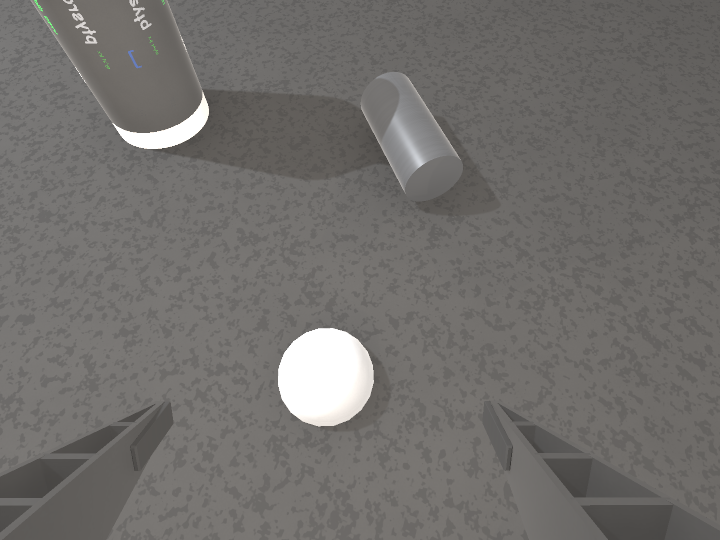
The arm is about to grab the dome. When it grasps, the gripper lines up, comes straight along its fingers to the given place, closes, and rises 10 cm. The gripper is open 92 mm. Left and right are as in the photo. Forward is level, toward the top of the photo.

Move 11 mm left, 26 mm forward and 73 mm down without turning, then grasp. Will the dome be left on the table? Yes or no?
Yes

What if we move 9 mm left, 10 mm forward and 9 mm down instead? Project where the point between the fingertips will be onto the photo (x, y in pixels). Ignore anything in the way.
[304, 385]

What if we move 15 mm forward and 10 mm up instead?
[327, 352]

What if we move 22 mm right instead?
[400, 411]

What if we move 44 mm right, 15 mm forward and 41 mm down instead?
[445, 392]
